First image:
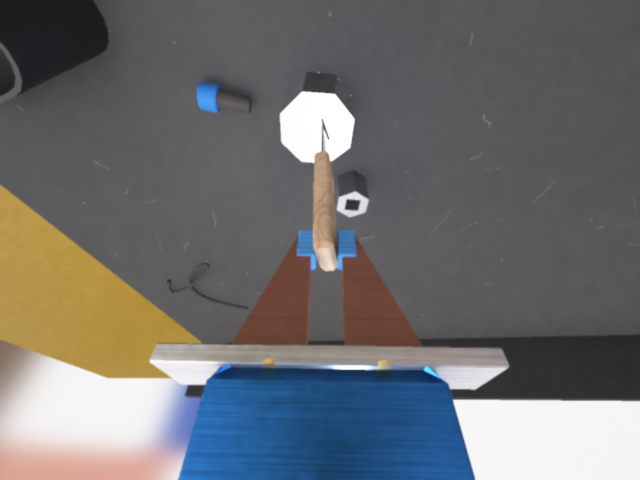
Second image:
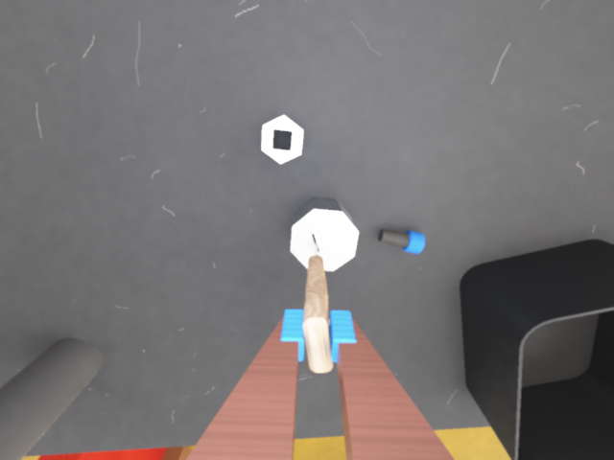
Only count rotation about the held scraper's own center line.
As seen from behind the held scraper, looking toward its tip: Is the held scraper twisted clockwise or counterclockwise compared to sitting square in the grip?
counterclockwise

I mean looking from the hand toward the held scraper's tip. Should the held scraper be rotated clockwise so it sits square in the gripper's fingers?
yes

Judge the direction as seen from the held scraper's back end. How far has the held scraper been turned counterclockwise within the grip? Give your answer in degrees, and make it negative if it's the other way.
9
